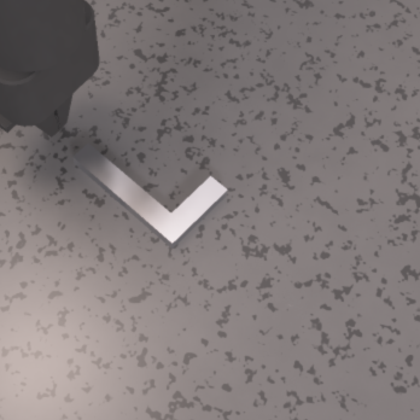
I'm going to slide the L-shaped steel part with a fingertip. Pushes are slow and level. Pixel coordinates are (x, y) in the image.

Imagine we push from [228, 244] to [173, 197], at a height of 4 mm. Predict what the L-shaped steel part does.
It slides, and turns counterclockwise by about 5° (seen from above).
